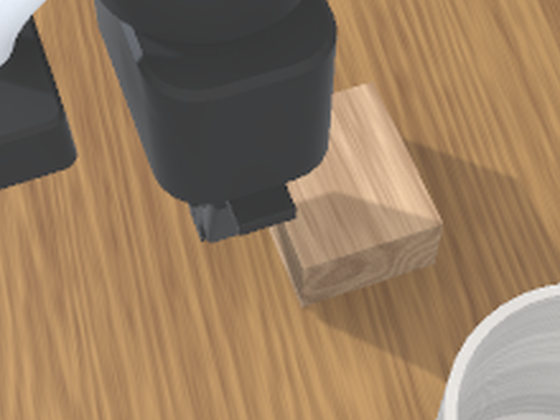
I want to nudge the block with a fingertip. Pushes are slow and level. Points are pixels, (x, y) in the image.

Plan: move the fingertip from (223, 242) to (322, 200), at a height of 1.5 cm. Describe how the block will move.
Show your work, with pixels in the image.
In the image, it goes mostly right.
The center of mass is at (337, 192).
The push's line passes through the center of mass.
Pushing right, through the center of mass, slides it with almost no turn.
Answer: It slides along with almost no turn.
